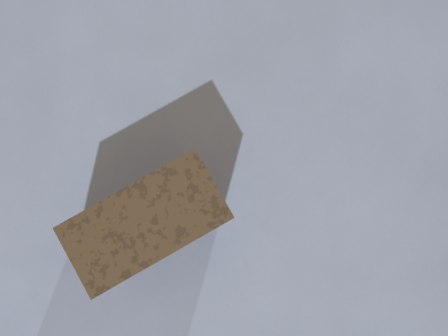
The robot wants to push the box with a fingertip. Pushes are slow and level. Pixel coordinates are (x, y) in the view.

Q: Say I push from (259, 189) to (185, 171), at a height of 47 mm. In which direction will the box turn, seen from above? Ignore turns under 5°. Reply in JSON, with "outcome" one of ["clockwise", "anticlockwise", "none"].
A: {"outcome": "anticlockwise"}
